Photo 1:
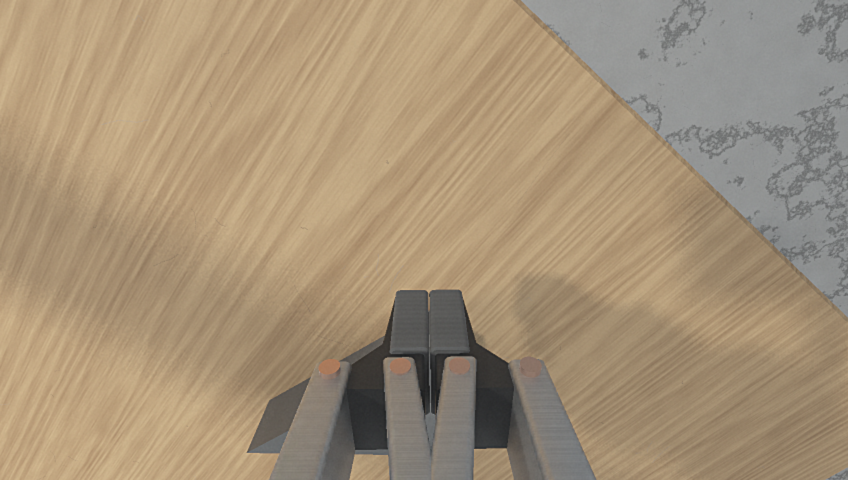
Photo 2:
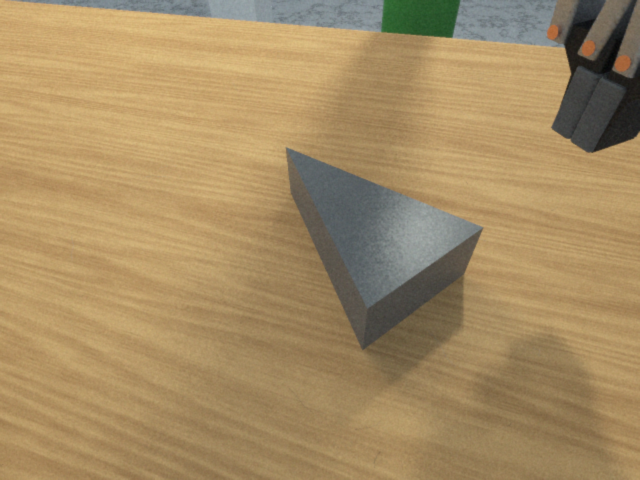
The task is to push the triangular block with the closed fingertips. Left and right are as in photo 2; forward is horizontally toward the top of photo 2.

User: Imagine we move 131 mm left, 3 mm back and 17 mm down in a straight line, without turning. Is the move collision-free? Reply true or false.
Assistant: true
